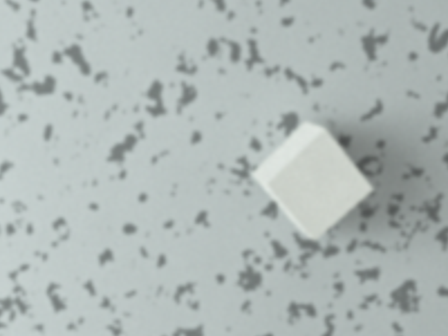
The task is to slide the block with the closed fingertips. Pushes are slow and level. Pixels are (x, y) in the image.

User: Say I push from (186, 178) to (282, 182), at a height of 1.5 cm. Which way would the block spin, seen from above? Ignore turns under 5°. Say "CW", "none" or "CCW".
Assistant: none
